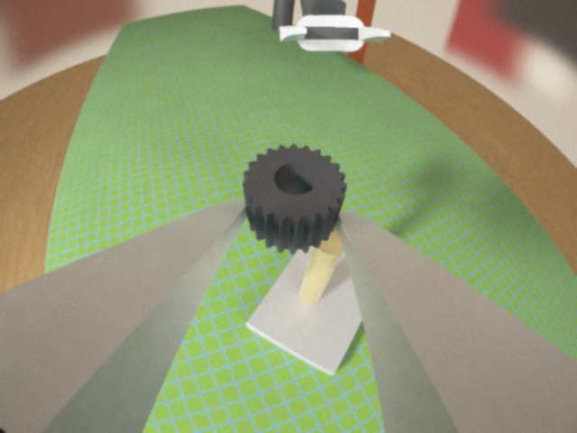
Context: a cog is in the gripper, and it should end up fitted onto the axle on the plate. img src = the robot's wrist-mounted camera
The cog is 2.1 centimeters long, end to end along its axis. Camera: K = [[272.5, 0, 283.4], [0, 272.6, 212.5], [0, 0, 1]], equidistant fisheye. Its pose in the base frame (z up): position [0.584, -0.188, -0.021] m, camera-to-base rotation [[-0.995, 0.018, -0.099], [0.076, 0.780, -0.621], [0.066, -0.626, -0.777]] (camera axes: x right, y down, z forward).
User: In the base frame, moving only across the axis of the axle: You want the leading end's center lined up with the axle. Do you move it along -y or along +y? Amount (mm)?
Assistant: 4.1 mm +y
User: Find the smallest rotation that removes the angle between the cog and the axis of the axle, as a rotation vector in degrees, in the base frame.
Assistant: [4, -3, 0]
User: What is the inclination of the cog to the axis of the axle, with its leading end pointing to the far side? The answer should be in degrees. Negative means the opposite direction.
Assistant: 4
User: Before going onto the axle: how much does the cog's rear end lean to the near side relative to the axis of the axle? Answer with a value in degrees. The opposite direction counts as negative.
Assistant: 4
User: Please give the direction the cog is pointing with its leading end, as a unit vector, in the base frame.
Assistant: [-0.04, -0.06, -1.00]
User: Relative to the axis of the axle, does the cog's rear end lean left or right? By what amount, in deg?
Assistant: 1° left
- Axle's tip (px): (330, 241)
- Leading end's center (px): (292, 214)
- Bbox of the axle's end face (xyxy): [315, 229, 345, 254]
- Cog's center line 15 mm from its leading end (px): (294, 190)
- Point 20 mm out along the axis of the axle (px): (340, 213)
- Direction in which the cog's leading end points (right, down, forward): [-0.03, 0.57, 0.82]
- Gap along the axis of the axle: 14.6 mm
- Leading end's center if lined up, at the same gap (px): (337, 221)
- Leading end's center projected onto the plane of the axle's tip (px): (289, 235)
